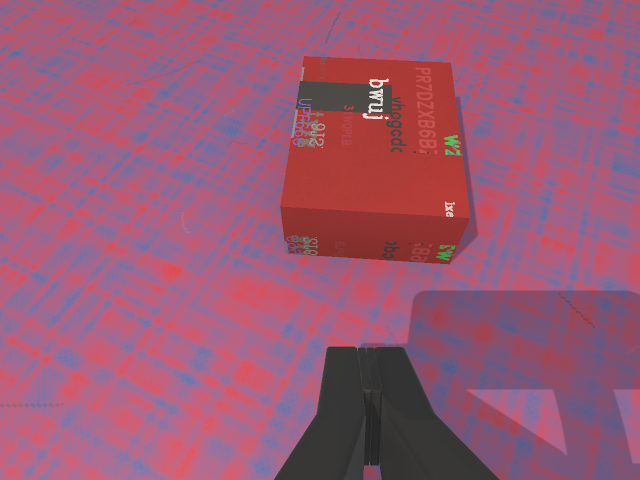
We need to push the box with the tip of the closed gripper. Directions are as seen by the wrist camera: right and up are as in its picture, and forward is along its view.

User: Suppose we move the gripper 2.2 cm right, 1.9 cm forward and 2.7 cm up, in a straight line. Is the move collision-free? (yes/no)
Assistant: yes
